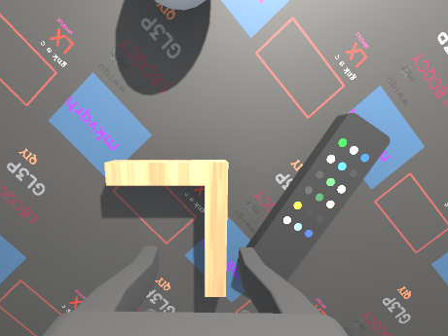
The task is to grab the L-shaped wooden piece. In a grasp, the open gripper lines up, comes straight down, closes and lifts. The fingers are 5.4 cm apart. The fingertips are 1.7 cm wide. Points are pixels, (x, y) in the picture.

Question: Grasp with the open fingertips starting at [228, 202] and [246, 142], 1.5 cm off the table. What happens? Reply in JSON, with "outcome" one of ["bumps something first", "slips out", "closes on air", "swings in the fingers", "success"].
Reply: {"outcome": "bumps something first"}
